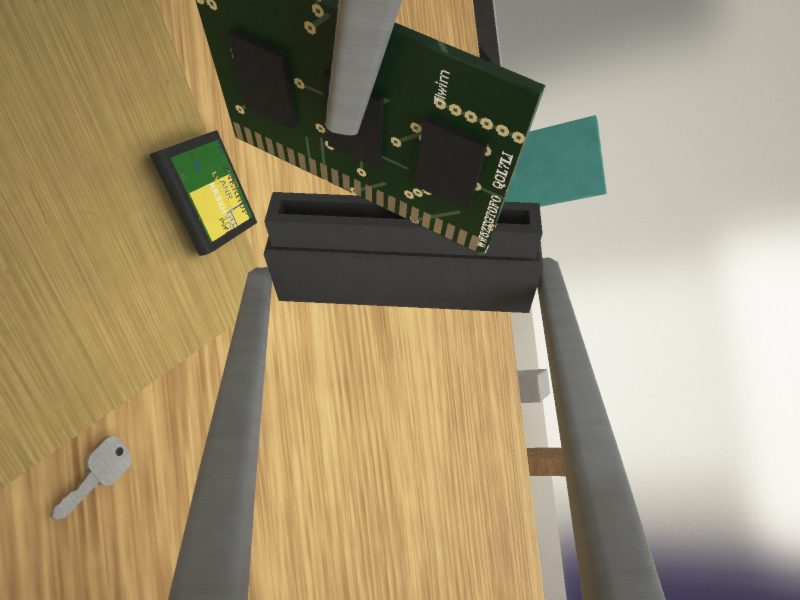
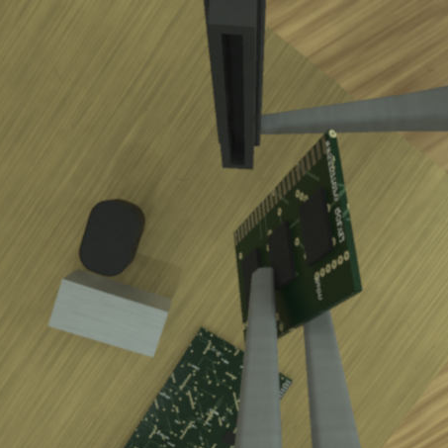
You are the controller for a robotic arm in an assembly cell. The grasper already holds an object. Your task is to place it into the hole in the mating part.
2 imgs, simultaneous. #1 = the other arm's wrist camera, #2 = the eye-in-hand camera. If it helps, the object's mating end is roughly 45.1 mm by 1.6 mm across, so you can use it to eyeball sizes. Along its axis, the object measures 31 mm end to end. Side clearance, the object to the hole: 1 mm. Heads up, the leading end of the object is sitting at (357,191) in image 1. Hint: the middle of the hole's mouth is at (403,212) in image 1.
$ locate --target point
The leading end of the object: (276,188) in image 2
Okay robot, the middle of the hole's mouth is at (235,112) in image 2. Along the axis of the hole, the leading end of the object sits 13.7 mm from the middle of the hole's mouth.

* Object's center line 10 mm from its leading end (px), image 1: (356,147)
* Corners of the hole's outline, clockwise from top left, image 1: (281,199), (529,210), (530,224), (277,213)
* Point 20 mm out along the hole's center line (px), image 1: (402,121)
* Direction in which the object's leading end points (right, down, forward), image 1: [-0.07, 0.45, 0.89]
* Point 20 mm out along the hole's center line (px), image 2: (230,201)
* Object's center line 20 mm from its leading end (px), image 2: (287,275)
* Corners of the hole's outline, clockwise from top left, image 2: (221,33), (242,35), (244,165), (230,164)
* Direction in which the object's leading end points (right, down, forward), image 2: [-0.12, -0.95, 0.29]
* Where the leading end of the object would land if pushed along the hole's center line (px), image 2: (278,131)
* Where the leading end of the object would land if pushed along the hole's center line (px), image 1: (363,248)
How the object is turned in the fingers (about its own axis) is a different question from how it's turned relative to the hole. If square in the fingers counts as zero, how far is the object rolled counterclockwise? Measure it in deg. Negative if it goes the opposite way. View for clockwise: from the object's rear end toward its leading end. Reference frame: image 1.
-29
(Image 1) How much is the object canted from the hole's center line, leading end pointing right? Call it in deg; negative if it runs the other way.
-3
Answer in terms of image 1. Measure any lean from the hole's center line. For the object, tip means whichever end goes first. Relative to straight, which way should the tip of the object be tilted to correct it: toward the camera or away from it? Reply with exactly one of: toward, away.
toward
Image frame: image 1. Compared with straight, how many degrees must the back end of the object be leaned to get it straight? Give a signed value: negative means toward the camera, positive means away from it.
+9°
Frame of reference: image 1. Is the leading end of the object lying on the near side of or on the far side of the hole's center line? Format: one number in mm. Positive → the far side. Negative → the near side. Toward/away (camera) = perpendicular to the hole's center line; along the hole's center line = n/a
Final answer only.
-8.6
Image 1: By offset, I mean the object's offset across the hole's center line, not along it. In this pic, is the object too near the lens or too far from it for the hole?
Too near
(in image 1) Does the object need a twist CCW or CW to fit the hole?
It needs a 24° twist CCW.
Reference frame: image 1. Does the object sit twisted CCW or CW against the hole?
It sits twisted 24° CW.
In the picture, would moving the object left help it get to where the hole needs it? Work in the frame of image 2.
Yes
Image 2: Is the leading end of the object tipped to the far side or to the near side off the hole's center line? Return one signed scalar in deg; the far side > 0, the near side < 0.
+4
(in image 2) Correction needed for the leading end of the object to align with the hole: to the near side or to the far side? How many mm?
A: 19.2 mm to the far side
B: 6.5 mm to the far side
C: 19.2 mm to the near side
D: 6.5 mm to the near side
D
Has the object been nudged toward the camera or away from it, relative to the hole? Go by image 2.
Away from it
